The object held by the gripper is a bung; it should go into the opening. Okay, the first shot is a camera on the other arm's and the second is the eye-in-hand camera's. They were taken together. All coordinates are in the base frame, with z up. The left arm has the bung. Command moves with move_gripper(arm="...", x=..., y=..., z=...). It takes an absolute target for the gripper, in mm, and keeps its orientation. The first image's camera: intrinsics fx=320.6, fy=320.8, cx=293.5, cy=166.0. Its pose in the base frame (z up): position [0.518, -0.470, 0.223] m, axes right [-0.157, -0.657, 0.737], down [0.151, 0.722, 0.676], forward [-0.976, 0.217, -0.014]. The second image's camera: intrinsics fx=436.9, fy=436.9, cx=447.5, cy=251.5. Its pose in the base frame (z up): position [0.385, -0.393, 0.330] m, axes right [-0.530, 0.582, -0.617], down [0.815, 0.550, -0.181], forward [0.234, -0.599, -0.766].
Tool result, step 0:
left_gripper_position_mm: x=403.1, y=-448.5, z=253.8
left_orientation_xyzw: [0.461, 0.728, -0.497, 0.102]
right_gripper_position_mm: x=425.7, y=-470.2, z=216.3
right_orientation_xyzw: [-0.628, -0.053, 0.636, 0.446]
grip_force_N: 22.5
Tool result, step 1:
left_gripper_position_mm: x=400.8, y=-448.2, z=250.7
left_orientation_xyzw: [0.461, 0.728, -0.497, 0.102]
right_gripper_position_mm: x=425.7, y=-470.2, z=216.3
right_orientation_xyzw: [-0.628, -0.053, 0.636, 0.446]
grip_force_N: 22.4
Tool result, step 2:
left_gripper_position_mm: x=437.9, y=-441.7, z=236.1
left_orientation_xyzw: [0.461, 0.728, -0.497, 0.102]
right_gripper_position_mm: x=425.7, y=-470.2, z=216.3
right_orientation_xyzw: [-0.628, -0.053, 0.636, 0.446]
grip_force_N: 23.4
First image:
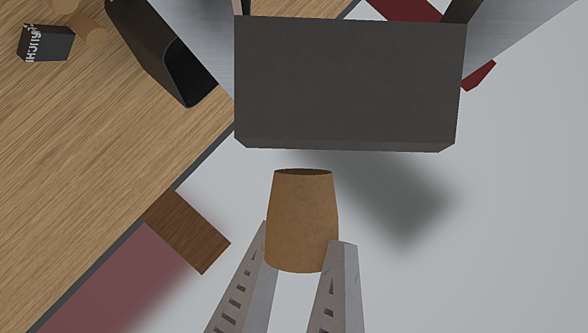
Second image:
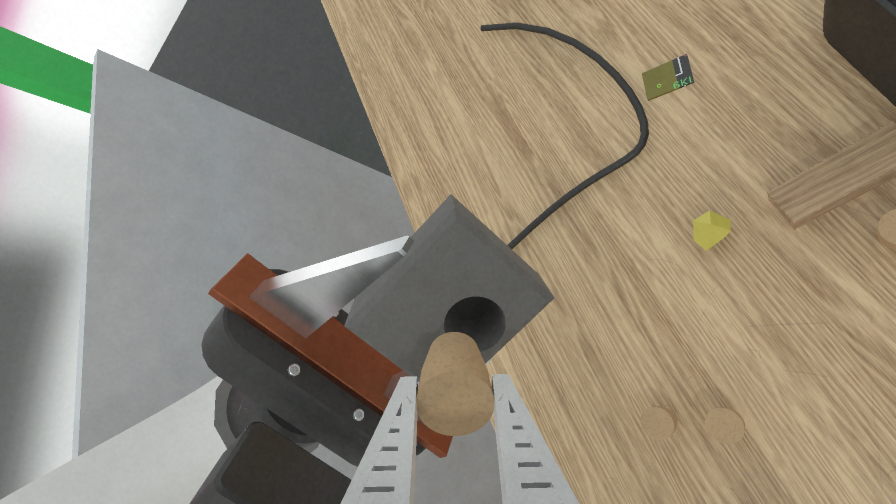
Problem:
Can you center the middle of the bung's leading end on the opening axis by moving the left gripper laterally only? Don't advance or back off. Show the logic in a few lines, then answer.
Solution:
Now at x=437.9, y=-441.7, z=236.1
Move by x=-8.3, y=1.9, z=-2.3
x: 437.9 - 8.3 = 429.6
y: -441.7 + 1.9 = -439.8
z: 236.1 - 2.3 = 233.8
So: move_gripper(arm="left", x=429.6, y=-439.8, z=233.8)
